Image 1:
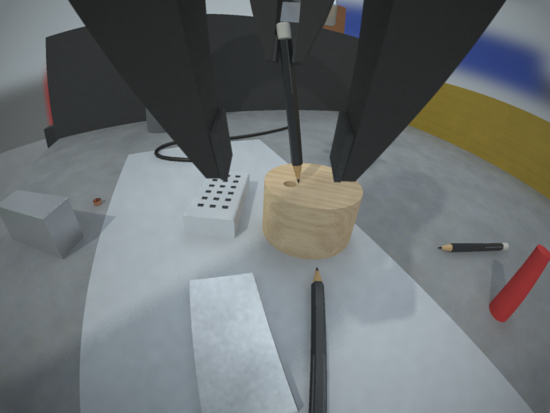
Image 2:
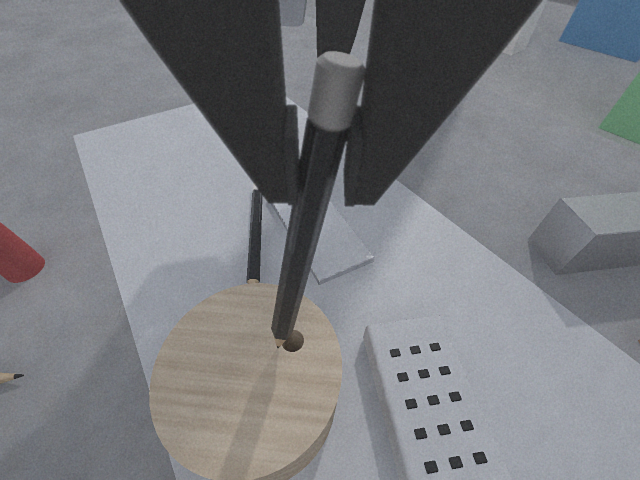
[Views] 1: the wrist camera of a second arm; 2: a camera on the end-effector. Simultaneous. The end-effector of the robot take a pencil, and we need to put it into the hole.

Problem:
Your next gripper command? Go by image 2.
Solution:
Tilt the pencil's back end 10.1° left, pivoting on its bottom. Shift the pencil 6.6 mm right and 1.8 mm farther from the camera. Then guide it straight in.
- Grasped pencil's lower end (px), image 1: (298, 183)
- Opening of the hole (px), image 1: (290, 184)
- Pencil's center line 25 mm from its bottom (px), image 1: (296, 152)
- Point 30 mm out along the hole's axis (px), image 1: (293, 146)
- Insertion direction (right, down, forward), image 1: [-0.06, 0.85, 0.52]
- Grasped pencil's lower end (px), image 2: (278, 347)
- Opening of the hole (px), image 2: (292, 340)
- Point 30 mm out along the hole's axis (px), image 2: (288, 307)
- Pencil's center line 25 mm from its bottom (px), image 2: (284, 319)
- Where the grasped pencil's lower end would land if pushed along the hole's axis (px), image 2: (278, 347)
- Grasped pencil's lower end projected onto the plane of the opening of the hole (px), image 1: (298, 183)
